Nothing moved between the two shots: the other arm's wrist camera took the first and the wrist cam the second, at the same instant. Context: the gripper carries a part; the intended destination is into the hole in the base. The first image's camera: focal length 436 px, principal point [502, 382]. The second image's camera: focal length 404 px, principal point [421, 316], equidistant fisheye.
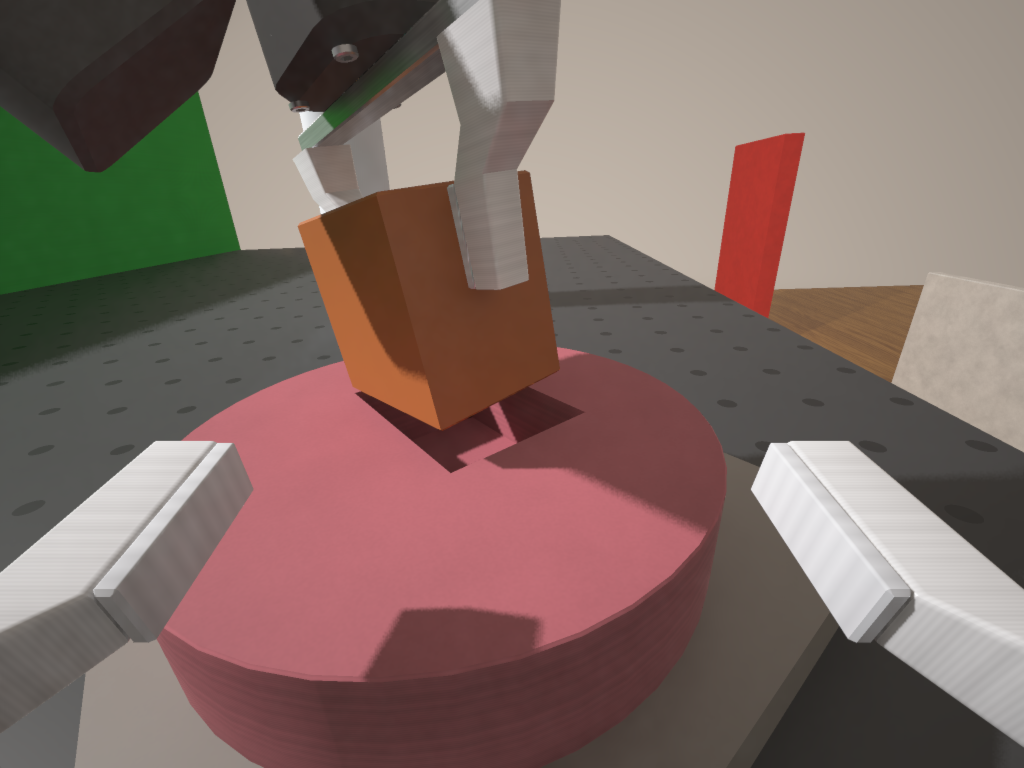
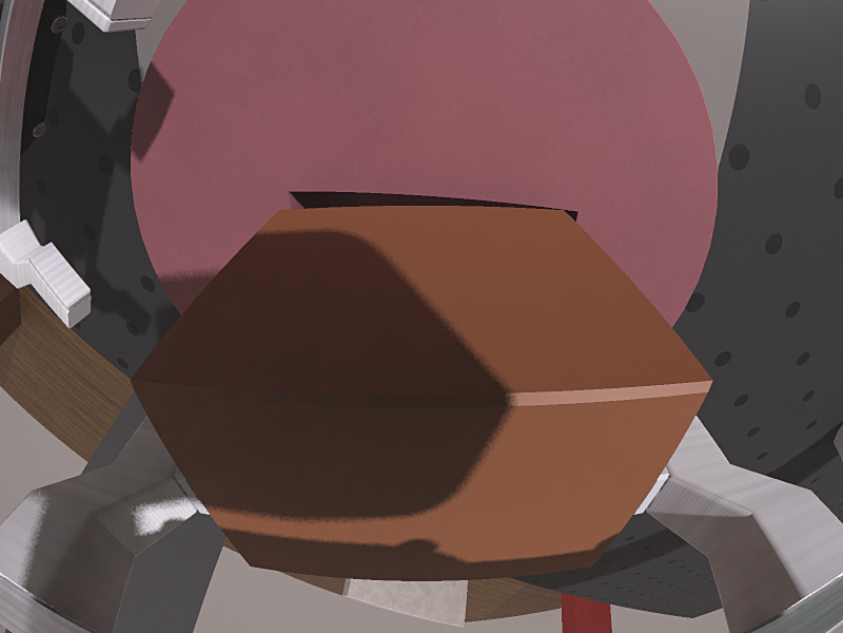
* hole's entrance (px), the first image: [461, 401]
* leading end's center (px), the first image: [448, 380]
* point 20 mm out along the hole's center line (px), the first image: [456, 343]
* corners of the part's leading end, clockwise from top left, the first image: [356, 388], [452, 349], [556, 372], [442, 430]
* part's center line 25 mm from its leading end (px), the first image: [428, 302]
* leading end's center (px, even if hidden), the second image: [421, 295]
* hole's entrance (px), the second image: [426, 289]
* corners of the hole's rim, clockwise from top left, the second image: [288, 191], [578, 211], [536, 370], [313, 348]
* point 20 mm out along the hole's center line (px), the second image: [415, 344]
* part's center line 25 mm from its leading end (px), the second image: [421, 370]
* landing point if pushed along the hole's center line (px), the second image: [425, 274]
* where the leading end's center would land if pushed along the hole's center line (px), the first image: [451, 405]
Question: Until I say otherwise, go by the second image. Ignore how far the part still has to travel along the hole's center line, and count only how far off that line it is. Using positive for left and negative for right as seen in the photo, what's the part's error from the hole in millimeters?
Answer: +0.8 mm
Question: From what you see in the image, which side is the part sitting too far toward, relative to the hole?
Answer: The left
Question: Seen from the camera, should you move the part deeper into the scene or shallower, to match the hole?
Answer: Deeper
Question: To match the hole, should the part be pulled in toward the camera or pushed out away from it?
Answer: Pushed out
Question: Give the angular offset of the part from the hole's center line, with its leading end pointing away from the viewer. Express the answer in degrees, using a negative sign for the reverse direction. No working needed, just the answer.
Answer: 6
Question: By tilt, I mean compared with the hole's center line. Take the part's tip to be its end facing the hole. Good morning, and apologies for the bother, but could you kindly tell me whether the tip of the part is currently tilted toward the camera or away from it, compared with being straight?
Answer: Away
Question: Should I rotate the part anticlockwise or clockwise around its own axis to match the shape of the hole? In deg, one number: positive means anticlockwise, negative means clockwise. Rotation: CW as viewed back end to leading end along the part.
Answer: -2
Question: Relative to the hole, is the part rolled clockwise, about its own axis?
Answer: no
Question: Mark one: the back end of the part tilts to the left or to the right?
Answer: right
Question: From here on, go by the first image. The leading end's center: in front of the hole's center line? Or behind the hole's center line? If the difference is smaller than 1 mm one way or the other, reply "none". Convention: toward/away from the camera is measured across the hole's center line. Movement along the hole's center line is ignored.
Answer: in front
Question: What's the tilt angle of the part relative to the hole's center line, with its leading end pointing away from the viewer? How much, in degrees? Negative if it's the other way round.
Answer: -3
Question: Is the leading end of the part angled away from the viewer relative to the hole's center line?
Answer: no
